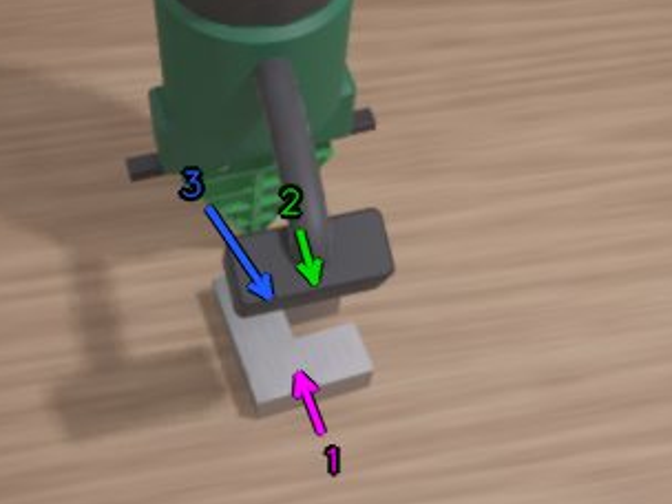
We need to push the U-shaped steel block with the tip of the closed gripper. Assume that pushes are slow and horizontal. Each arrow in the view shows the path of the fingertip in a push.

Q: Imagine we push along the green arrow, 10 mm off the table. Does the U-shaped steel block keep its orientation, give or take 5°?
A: No.

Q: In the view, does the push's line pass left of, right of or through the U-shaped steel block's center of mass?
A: Right of it

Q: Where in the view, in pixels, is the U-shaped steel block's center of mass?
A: (287, 334)

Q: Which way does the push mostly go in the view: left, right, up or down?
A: down

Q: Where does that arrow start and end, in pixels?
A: From (300, 232) to (314, 280)
